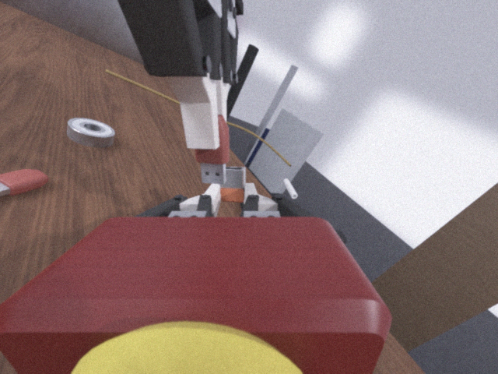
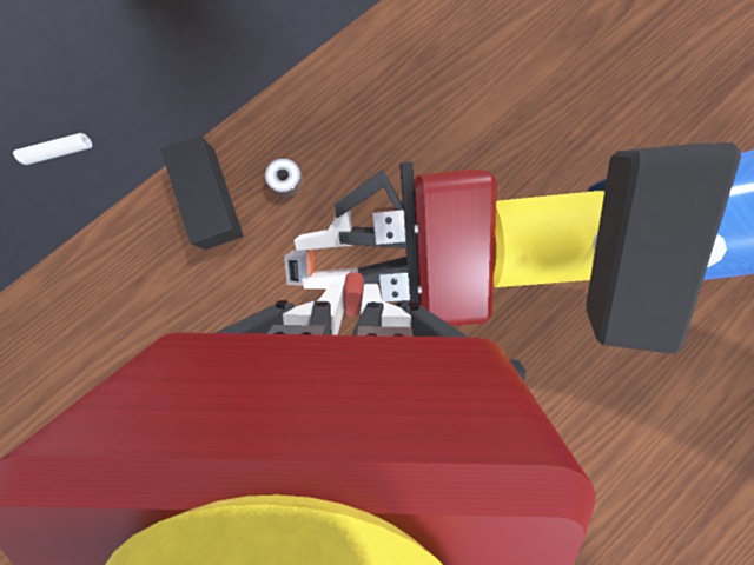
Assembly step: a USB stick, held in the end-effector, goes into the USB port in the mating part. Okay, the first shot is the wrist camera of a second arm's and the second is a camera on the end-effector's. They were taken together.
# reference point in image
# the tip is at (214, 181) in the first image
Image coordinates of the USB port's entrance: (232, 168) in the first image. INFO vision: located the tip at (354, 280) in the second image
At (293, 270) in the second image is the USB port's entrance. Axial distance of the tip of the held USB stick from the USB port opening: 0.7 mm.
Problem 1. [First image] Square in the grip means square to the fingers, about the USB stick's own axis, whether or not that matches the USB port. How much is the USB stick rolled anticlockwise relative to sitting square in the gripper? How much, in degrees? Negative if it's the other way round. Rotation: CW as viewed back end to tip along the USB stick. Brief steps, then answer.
Across its tip, its midline runs from (203, 181) to (225, 182)
Square in the fingers, that would run from (203, 181) to (225, 182)
So it's rolled about 0°
Answer: 0
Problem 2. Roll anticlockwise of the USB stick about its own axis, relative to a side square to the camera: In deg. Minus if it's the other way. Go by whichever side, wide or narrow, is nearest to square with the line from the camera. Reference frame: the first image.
-17
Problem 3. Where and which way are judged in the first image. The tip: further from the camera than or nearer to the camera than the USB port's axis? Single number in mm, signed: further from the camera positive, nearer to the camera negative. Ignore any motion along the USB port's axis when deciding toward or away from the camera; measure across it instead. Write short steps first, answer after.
The first image: tip at (214, 181), USB port at (232, 168)
The second image: tip at (354, 280), USB port at (293, 270)
Let g be the gap along the axis, d the offset away from the first image's camera, and s the offset to the right in the first image
s ≈ -11.4 mm
In the first image it looks -7.1 mm out along the axis: 0.97 g + 0.24 d + 0.01 s = -7.1
In the second image it looks -19.6 mm out along the axis: 0.48 g + 0.77 d - 0.42 s = -19.6
Solving: g = 0.8 mm, d = -32.1 mm
Answer: -32.1
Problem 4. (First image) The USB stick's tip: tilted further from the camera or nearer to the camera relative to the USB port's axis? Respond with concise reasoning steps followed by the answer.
If it were straight, the USB stick would be seen about 73° from end-on
It's seen about 63° from end-on
Its back end leans 73 - 63 = 10° nearer to the camera, so its tip points further from the camera
Answer: Further
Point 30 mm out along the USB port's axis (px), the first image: (231, 122)
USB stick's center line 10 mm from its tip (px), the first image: (213, 164)
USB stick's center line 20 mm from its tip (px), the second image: (353, 293)
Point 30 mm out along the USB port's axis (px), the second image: (270, 292)
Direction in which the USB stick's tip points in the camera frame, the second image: [-0.06, -0.33, 0.94]
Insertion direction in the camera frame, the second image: [0.10, -0.36, 0.93]
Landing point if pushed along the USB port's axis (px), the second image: (354, 279)
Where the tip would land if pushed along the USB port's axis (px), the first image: (214, 183)
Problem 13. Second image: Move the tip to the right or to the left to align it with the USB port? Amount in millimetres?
33.8 mm left
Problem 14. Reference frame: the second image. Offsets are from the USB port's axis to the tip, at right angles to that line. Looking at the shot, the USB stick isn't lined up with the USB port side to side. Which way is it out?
Right
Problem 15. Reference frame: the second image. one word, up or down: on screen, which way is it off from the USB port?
down
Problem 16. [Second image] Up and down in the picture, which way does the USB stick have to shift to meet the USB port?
Up
